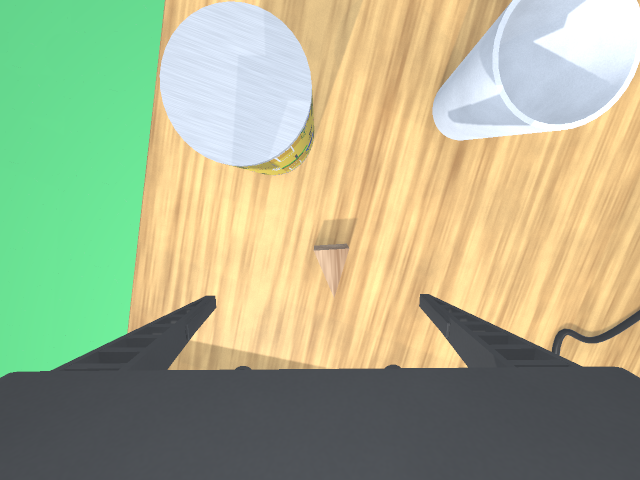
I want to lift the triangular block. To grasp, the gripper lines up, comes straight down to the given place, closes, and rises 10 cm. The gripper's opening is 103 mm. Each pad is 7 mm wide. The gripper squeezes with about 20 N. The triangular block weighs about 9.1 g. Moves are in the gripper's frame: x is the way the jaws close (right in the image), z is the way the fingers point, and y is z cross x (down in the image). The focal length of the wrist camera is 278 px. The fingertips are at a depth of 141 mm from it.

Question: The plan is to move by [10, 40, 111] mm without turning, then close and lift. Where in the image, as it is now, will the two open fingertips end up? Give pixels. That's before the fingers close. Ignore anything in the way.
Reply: [273, 293] and [384, 292]

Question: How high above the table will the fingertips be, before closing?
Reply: 14 mm

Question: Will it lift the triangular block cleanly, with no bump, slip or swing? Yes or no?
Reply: Yes

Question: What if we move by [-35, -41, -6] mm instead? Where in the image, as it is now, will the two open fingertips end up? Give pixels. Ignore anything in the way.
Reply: [128, 223] and [354, 222]

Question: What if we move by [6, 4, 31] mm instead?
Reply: [244, 287] and [410, 286]

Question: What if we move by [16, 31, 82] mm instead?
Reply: [274, 296] and [400, 295]
